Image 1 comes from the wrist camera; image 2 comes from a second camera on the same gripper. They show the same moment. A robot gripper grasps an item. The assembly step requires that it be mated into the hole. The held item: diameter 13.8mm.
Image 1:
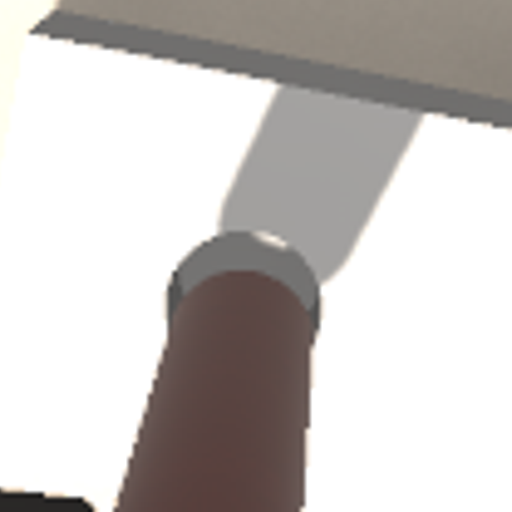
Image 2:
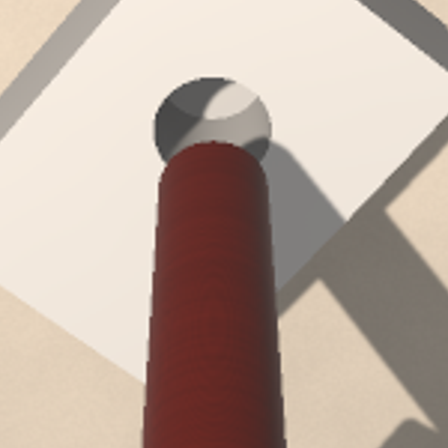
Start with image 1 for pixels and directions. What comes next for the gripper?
It's lined up and straight, so push it straight in.
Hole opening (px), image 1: [243, 308]
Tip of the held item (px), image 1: [241, 341]
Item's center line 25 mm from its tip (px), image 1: [229, 406]
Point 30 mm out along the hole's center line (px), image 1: [230, 379]
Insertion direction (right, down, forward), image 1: [0.11, -0.19, 0.98]
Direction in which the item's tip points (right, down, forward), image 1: [0.11, -0.19, 0.98]
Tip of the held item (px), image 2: [213, 190]
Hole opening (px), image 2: [212, 131]
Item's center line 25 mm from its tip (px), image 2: [213, 291]
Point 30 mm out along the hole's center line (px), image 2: [212, 238]
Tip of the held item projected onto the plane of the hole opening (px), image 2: [213, 135]
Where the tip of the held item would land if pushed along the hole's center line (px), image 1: [247, 305]
